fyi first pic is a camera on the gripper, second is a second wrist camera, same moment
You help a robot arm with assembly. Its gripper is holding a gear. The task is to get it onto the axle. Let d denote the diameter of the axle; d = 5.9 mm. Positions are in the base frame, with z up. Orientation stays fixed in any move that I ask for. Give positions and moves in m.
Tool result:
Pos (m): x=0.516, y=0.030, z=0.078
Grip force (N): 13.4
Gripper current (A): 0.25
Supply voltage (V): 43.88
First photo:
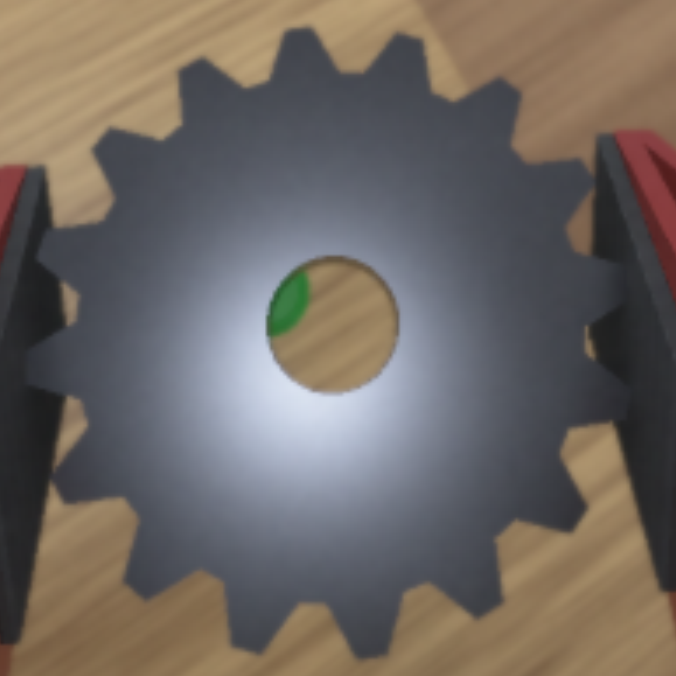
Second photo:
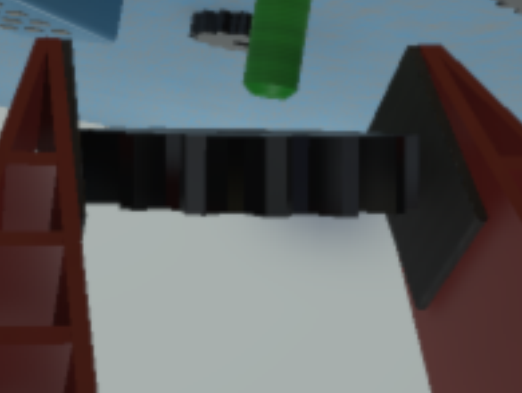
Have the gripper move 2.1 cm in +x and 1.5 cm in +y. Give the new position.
x=0.537, y=0.045, z=0.078
